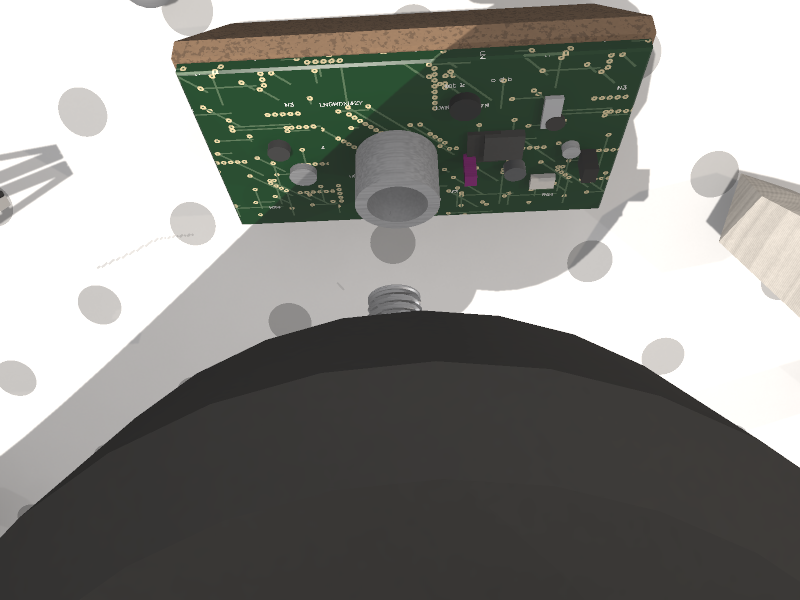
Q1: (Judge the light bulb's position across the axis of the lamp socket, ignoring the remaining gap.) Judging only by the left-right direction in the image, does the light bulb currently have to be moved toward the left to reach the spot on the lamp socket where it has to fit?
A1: No
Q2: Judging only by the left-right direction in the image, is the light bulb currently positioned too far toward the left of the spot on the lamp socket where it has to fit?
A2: Yes
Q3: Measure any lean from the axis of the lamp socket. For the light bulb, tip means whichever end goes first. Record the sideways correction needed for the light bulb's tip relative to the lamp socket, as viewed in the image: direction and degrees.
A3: Right, 2°
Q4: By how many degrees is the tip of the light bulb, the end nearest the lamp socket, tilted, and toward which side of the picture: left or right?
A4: 2° to the left
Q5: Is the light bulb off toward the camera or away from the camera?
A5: away from the camera
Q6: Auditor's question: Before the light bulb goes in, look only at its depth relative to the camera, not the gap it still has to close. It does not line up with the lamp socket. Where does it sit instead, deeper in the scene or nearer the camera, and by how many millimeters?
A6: Deeper in the scene, 14 mm
